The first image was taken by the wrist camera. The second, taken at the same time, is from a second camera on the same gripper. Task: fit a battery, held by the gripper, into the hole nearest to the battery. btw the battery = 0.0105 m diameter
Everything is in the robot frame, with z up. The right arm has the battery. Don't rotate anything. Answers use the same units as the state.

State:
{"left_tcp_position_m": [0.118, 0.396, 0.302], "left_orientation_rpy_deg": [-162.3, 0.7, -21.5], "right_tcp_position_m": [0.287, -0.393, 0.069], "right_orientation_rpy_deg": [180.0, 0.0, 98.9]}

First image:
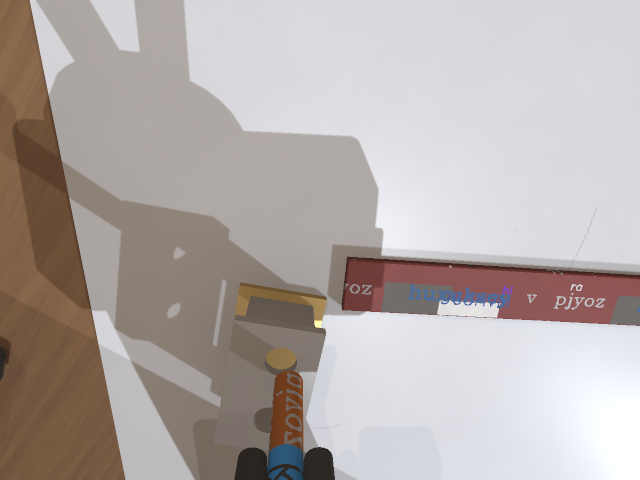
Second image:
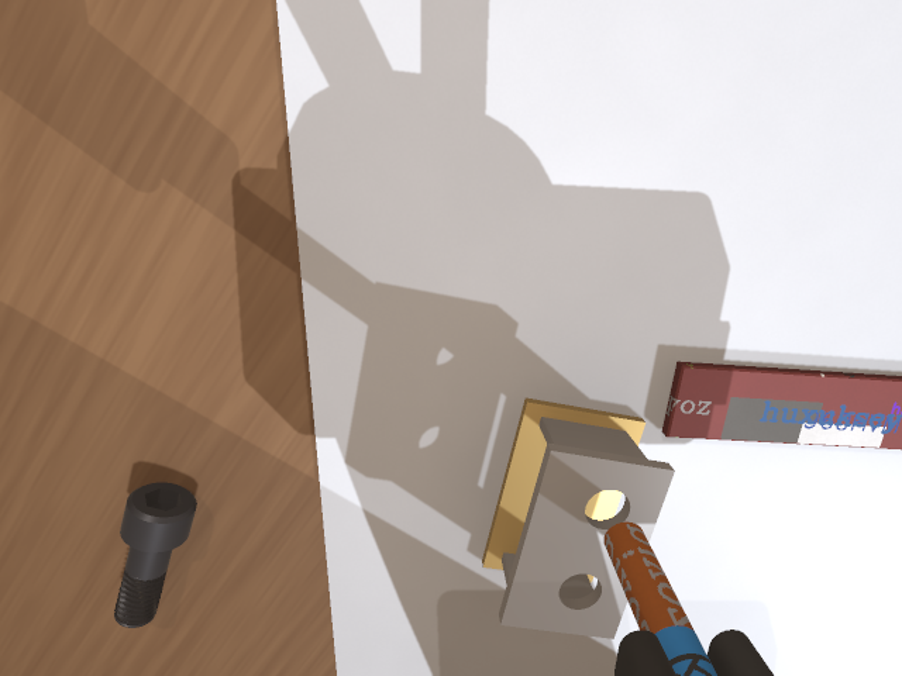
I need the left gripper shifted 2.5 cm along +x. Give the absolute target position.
[0.143, 0.396, 0.302]
